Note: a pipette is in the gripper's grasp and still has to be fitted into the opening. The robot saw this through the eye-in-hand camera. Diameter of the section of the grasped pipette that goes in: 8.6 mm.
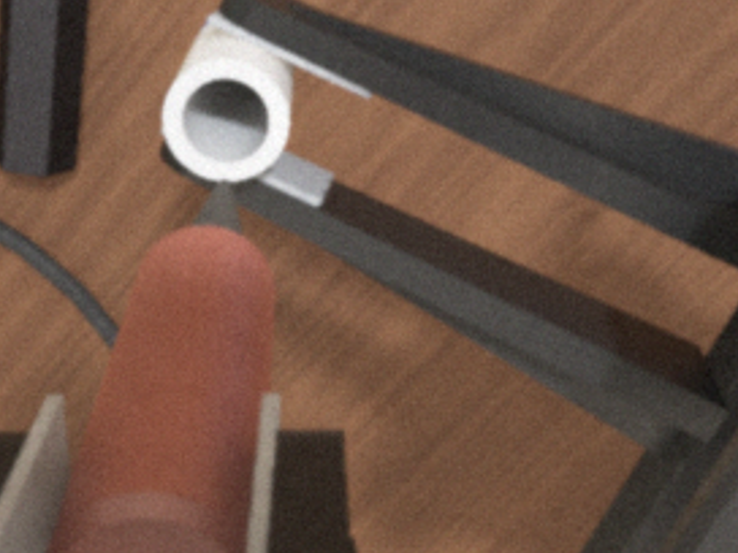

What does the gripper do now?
Shift the pipette 2 mm to the left and 7 mm nearer to the camera. Then slide it straight in.
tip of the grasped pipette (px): (225, 184)
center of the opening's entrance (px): (225, 121)
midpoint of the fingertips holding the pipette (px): (168, 484)
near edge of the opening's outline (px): (236, 79)
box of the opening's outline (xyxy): [181, 77, 270, 163]
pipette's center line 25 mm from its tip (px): (209, 267)
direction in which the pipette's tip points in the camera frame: [0.00, -0.36, 0.93]
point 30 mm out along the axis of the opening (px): (200, 209)
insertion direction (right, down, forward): [0.02, -0.36, 0.93]
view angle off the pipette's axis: 19°
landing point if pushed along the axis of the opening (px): (226, 180)
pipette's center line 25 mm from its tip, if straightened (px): (204, 267)
